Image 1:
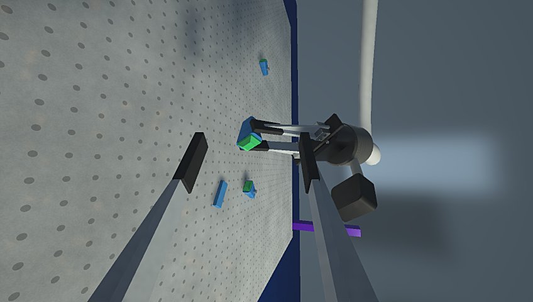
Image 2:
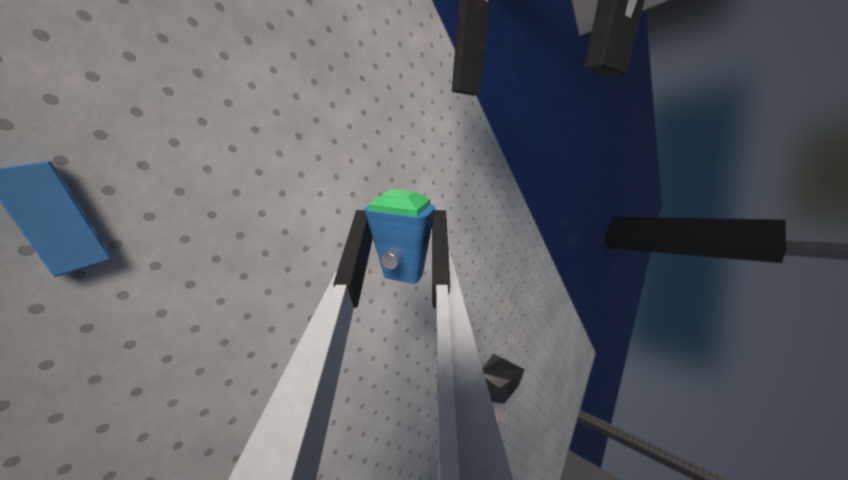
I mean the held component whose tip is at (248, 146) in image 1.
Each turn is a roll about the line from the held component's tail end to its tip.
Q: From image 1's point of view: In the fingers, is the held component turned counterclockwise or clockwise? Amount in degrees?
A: 19.8° clockwise
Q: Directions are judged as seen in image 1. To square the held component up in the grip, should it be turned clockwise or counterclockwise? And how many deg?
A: 19.8° counterclockwise
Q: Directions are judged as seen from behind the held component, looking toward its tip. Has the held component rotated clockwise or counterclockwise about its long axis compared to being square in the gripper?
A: counterclockwise
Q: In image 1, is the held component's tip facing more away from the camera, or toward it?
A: toward
